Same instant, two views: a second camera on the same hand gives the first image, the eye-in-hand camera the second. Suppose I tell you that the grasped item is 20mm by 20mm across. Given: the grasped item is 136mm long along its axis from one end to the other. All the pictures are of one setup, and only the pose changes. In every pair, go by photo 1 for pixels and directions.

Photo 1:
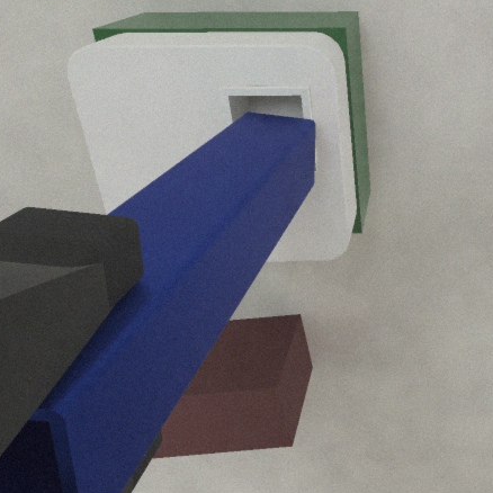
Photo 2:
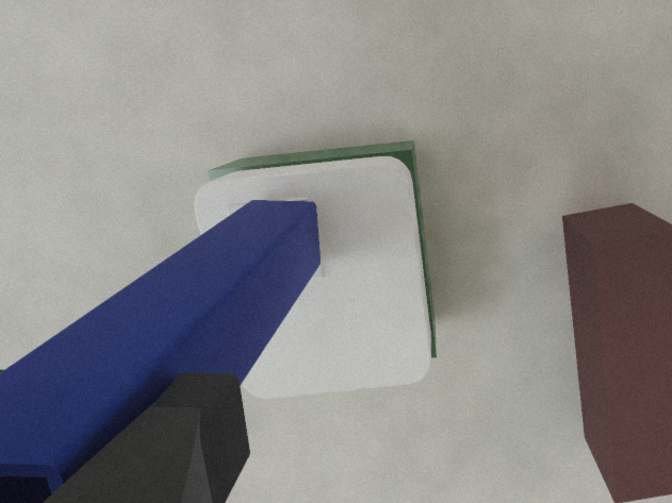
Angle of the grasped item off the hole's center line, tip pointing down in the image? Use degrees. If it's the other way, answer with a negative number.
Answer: +2.6
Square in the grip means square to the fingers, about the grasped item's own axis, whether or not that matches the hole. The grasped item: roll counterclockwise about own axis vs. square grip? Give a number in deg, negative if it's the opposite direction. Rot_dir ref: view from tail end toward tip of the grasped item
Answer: -0.3
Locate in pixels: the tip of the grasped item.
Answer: (280, 150)
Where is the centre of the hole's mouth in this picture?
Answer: (269, 131)

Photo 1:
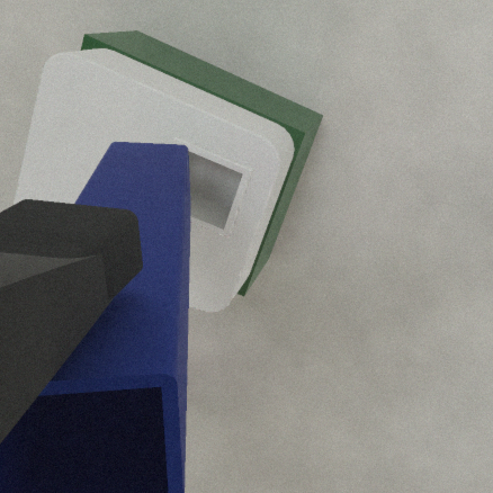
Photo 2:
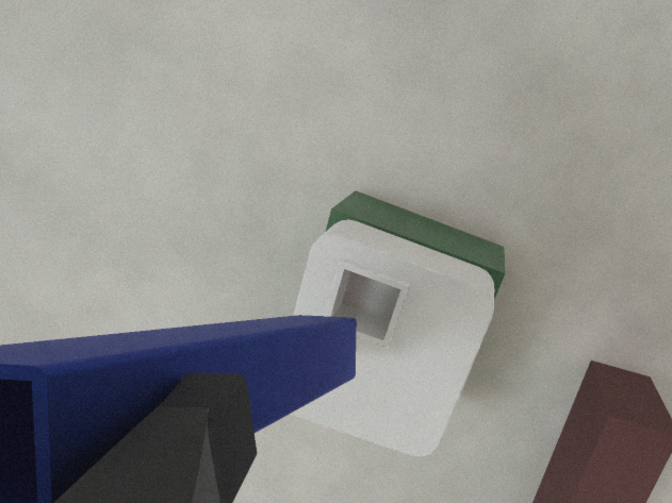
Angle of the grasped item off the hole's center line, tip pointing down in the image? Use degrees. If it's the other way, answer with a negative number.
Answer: -0.4
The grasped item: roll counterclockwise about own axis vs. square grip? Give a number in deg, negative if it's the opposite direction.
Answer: -1.4
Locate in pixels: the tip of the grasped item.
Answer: (151, 178)
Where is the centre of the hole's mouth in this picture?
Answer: (202, 189)
